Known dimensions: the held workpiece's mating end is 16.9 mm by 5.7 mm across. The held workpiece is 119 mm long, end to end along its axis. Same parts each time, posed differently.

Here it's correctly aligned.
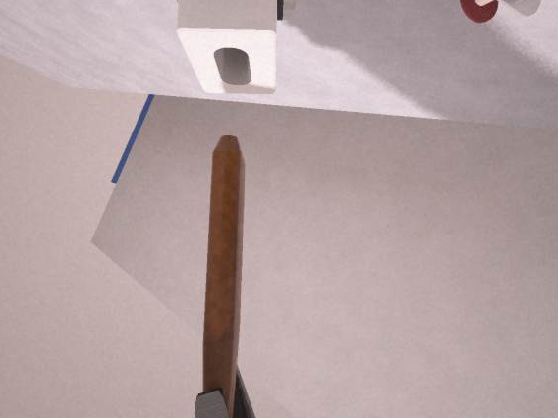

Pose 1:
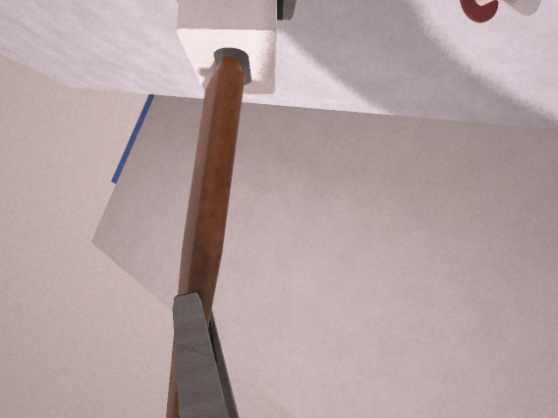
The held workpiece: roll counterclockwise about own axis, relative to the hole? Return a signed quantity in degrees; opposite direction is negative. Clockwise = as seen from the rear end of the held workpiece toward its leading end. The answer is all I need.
-23

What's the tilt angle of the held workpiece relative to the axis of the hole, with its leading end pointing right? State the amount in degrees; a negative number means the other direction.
5

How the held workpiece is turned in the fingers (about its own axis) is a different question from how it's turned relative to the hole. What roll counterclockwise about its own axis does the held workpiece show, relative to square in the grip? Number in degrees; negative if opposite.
-15
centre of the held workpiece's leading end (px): [226, 66]
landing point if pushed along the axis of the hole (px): [226, 63]

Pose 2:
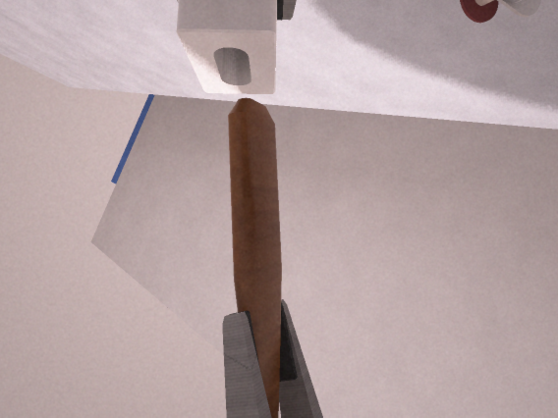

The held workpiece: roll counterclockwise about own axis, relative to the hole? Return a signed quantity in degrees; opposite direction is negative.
25

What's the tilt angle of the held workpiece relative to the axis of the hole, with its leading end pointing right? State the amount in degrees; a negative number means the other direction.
-4

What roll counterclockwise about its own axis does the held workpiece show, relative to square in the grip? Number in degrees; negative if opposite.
0
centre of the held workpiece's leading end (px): [252, 103]
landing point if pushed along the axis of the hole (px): [253, 78]

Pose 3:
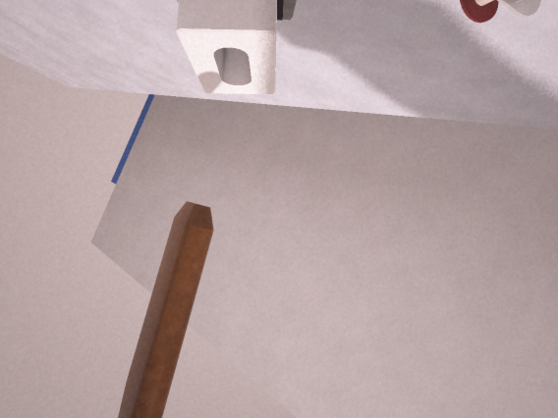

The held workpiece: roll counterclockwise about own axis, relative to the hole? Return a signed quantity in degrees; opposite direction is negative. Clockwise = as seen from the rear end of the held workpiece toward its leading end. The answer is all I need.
-27

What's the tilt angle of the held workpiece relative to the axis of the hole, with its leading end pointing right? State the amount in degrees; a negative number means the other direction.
13
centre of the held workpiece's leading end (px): [198, 204]
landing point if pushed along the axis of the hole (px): [205, 67]

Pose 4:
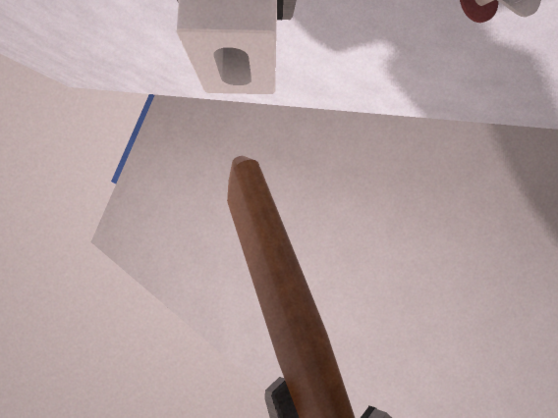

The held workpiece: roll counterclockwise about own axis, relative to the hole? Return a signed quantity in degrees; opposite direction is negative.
-17

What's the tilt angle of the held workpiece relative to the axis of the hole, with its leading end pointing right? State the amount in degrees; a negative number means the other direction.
-17
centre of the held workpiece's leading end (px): [237, 170]
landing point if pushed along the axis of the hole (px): [240, 78]

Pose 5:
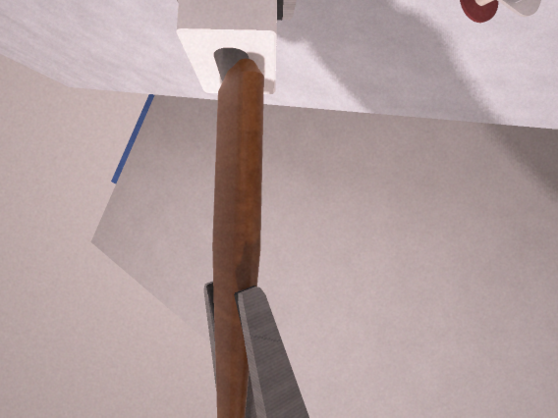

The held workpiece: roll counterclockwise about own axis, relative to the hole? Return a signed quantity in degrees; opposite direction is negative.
-28

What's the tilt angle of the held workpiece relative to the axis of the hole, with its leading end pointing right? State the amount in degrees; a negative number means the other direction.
-1

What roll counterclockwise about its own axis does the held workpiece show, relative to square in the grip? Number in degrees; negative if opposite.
0
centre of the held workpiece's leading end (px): [240, 67]
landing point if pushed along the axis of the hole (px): [240, 66]

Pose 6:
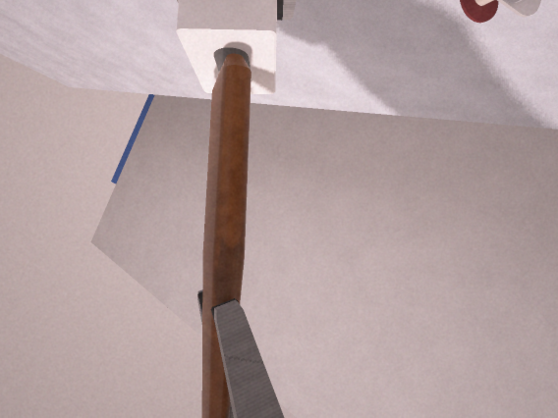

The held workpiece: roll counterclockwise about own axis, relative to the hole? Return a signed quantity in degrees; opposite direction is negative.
-19

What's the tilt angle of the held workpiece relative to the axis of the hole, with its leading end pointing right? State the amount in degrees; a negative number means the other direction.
0

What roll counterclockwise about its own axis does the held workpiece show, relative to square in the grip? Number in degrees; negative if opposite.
0
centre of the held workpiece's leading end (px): [231, 64]
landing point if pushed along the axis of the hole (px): [231, 58]

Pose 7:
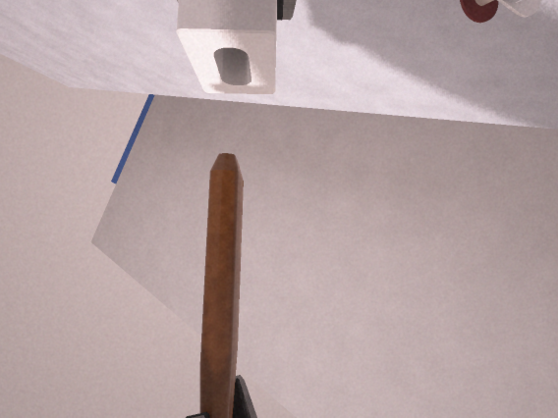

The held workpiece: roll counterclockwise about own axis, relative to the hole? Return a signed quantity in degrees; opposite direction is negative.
0

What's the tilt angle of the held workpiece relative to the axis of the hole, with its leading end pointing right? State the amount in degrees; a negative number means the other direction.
0
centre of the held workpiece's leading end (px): [228, 158]
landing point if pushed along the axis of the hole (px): [232, 67]
